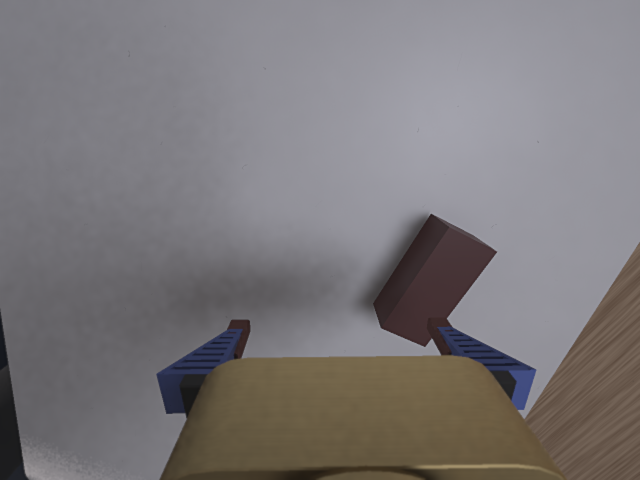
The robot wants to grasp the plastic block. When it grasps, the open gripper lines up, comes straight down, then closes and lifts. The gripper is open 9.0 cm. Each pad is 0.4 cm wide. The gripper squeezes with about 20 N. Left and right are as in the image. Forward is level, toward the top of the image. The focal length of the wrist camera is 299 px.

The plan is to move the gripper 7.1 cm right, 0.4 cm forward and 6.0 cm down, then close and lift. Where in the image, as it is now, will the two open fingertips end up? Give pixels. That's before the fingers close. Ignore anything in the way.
(370, 266) and (499, 265)

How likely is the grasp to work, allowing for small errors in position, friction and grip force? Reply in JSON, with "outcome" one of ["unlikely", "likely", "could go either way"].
{"outcome": "likely"}
